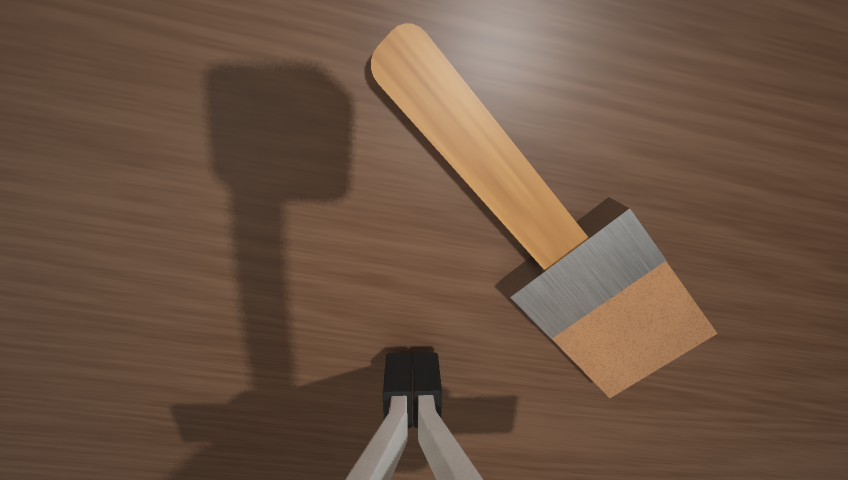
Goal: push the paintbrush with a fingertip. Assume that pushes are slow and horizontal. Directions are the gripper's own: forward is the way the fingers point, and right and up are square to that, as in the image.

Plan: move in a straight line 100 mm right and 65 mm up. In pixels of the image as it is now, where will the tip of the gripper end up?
(690, 223)

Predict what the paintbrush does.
It slides, and turns counterclockwise by about 45° (seen from above).
